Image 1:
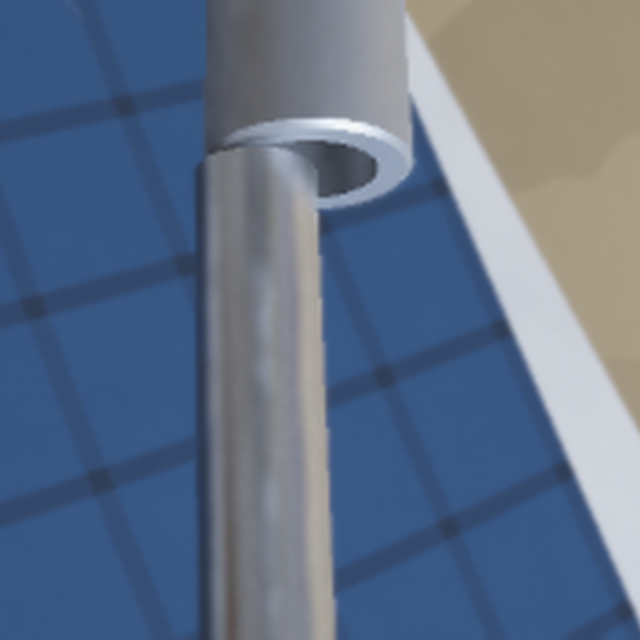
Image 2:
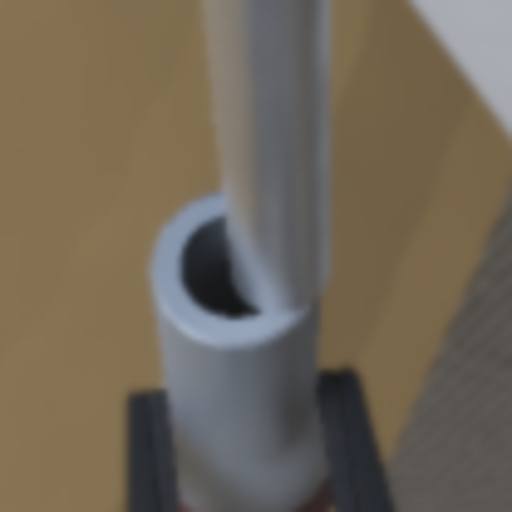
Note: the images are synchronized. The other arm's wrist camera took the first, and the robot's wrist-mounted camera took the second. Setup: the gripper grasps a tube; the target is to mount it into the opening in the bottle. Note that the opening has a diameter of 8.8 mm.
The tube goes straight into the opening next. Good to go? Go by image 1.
Not yet. Shift the tube 3.4 mm right and 0.7 mm away from the camera. Then push it straight in.
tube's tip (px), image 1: (254, 173)
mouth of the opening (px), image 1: (308, 170)
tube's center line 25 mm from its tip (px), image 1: (264, 564)
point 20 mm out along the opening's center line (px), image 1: (314, 476)
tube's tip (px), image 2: (280, 267)
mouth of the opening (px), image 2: (235, 266)
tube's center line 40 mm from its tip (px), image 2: (268, 35)
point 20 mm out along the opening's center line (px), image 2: (230, 160)
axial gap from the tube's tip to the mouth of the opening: 0.5 mm
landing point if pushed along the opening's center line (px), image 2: (280, 270)
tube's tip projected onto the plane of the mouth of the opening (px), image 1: (254, 166)
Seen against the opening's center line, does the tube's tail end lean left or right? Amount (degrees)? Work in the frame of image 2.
left, 1 deg
